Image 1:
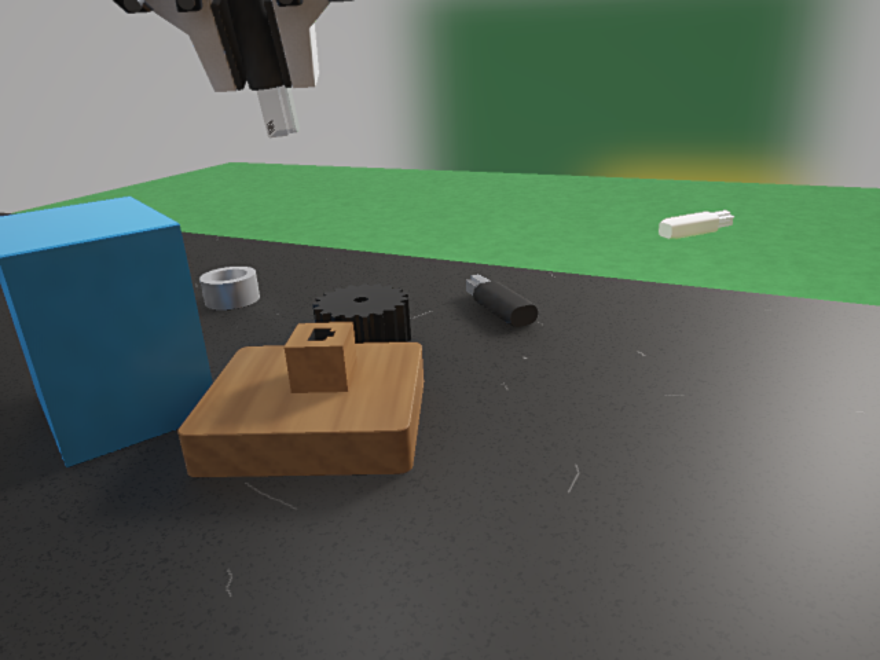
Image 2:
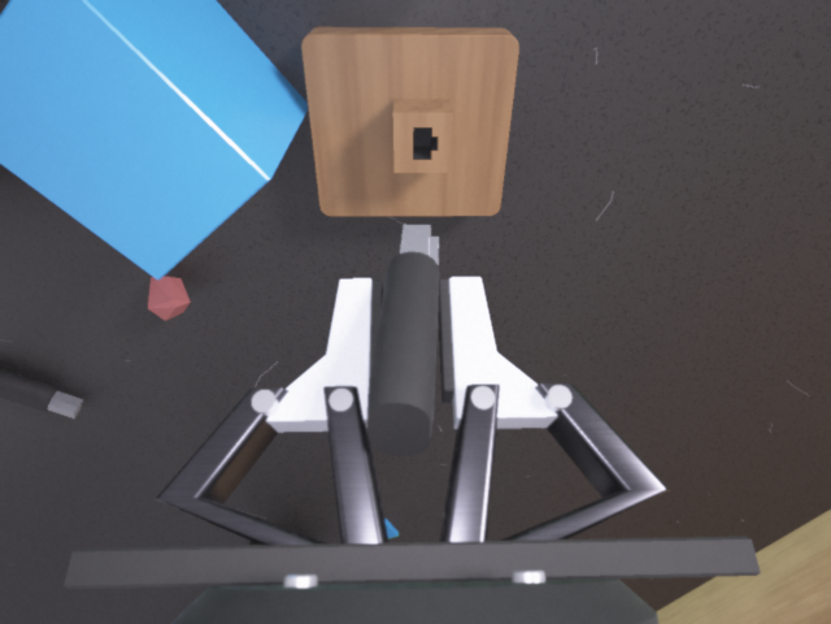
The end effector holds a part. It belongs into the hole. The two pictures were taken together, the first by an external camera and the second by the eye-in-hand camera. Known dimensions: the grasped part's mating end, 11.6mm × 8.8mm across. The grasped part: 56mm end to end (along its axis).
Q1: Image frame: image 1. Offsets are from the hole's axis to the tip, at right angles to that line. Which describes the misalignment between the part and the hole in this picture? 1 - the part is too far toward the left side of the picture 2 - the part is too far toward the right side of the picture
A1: 1
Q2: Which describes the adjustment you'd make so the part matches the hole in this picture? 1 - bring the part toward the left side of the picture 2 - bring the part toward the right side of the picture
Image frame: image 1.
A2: 2
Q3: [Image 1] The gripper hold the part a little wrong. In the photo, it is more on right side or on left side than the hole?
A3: Left side
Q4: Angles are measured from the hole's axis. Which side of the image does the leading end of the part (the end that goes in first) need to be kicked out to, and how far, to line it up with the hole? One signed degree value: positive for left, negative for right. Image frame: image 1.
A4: 6°
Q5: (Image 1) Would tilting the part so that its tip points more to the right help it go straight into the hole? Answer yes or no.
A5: no
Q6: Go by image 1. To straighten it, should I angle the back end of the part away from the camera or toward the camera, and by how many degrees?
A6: Away from the camera, 5 degrees
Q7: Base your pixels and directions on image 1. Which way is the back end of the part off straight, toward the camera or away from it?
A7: Toward the camera, by 5°.
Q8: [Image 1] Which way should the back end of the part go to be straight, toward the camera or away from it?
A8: Away from the camera, by 5°.
